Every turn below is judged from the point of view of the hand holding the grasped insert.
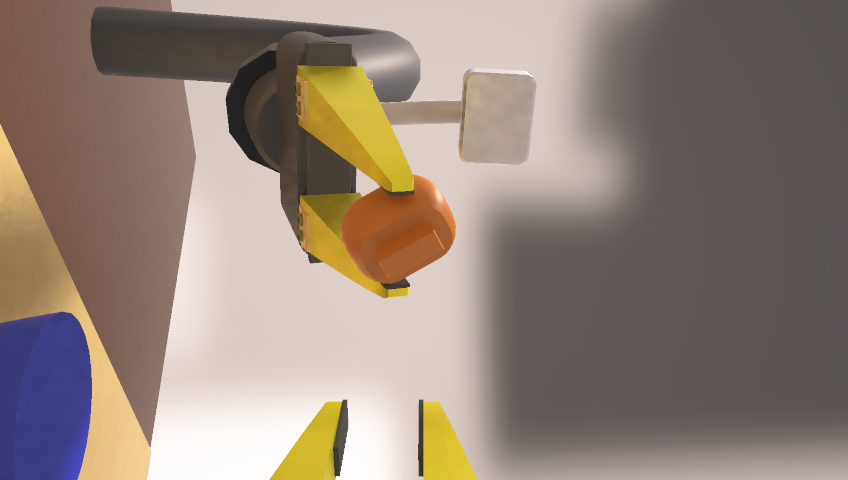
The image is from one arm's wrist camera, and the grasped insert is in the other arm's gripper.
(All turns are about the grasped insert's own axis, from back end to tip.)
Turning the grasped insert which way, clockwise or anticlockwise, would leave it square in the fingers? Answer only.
anticlockwise
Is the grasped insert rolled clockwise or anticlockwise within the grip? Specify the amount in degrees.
clockwise, 30°
